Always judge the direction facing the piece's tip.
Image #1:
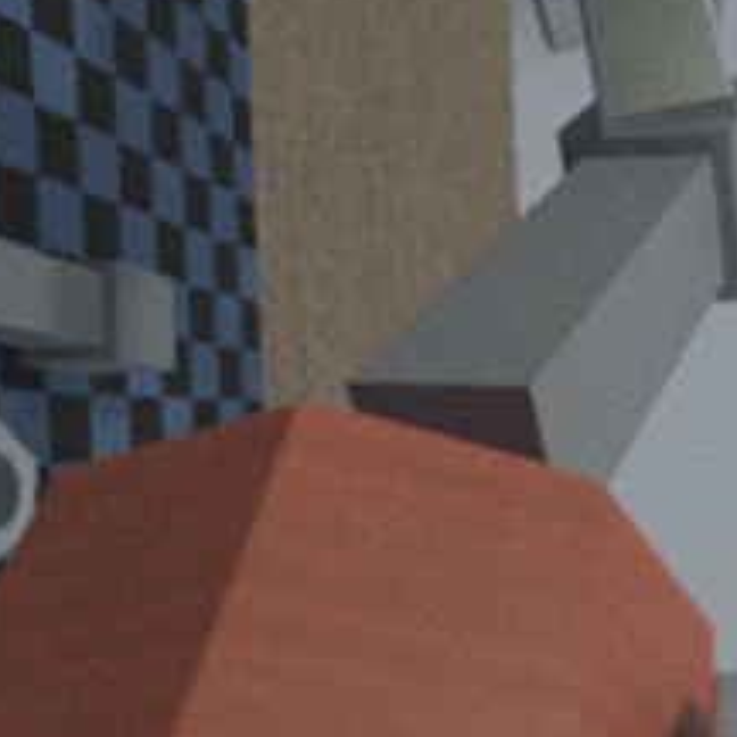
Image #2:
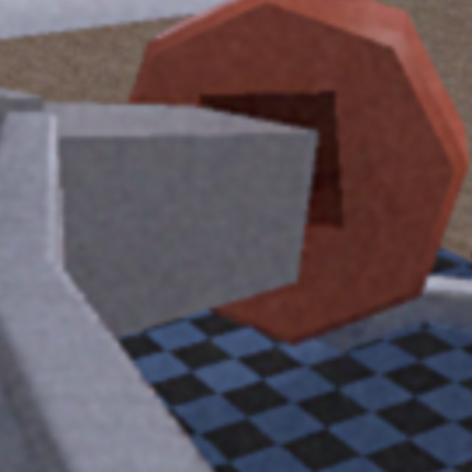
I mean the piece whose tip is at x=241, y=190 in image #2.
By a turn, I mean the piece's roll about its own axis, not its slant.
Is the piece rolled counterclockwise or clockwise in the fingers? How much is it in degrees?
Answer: Counterclockwise, 10 deg

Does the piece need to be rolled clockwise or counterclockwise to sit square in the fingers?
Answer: Clockwise
